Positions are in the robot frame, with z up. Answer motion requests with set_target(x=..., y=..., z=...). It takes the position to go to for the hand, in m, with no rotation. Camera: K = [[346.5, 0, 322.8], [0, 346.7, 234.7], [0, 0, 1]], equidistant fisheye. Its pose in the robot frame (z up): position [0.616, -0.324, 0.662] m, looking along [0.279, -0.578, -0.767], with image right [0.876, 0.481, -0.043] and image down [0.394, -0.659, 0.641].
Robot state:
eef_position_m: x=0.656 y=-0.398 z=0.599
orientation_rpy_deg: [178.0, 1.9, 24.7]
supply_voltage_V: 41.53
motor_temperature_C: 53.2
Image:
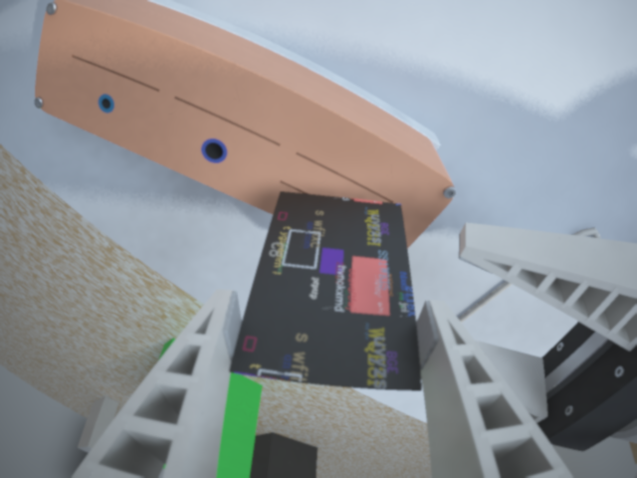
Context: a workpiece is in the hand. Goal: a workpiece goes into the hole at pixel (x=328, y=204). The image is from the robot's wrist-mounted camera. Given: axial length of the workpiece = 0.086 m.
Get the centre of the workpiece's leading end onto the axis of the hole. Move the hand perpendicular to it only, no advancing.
set_target(x=0.658, y=-0.414, z=0.599)
